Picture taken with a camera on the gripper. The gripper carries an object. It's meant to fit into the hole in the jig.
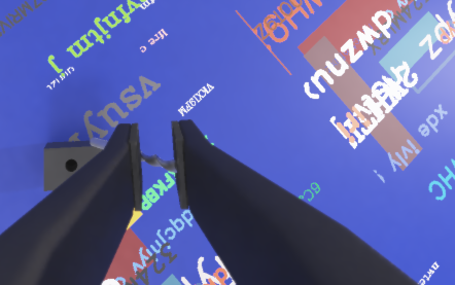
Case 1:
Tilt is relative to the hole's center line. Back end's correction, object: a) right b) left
b
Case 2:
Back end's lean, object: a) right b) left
a
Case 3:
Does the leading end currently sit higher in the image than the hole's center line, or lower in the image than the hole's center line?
higher
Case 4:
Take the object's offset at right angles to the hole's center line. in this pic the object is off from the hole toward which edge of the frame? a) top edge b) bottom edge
a
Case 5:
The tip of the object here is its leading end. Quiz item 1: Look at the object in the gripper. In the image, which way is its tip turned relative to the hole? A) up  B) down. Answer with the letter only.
A
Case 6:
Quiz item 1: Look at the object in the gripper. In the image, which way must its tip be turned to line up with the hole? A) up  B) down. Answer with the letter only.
B
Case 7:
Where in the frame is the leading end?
x=93, y=141
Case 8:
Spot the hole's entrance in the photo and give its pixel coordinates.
x=71, y=165
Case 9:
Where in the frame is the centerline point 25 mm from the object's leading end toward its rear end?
x=122, y=150
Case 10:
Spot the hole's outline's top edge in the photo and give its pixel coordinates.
x=71, y=159
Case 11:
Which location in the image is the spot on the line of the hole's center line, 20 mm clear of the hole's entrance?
x=71, y=174
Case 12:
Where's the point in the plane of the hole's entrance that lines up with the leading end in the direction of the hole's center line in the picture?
x=92, y=139
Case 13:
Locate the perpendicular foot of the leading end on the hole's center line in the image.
x=71, y=168
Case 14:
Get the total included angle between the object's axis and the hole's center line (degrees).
22
